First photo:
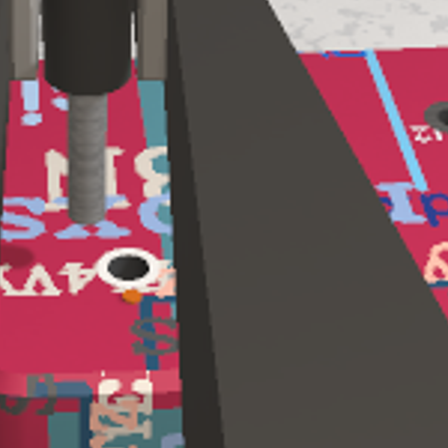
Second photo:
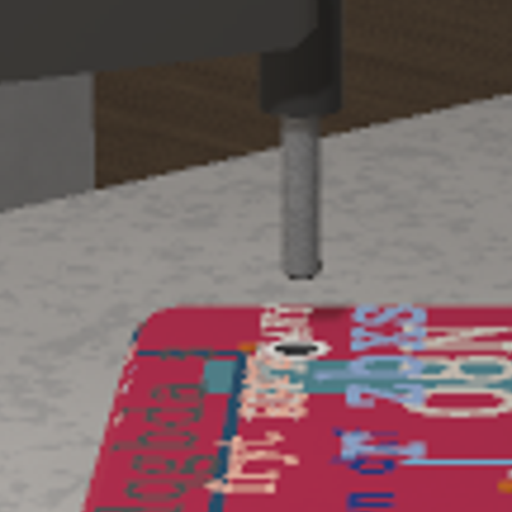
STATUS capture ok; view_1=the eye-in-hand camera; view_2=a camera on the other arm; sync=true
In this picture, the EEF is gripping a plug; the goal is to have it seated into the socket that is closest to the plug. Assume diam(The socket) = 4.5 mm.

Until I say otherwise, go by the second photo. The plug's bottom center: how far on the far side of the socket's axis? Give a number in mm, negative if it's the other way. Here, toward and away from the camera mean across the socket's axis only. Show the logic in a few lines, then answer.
The second photo: bottom at (302, 276), socket at (296, 349)
The first photo: bottom at (86, 218), socket at (128, 267)
Let g be the gap along the axis, d the offset away from the second photo's camera, and s the offset to the right in the second photo
s ≈ 0.6 mm
In the second photo it looks 7.6 mm out along the axis: 0.95 g + 0.3 d = 7.6
In the first photo it looks -4.5 mm across the axis (right is positive): -0.99 d - 0.13 s = -4.5
Solving: g = 6.6 mm, d = 4.5 mm
Answer: 4.5
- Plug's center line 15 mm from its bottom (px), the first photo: (87, 98)
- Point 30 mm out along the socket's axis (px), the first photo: (133, 25)
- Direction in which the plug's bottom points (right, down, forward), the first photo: [0.00, 0.91, 0.41]
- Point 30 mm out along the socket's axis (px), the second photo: (294, 64)
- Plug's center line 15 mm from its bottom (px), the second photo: (300, 136)
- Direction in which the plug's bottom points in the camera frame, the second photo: [0.03, 0.93, 0.35]
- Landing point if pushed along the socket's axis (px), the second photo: (302, 336)
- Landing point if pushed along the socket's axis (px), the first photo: (86, 266)
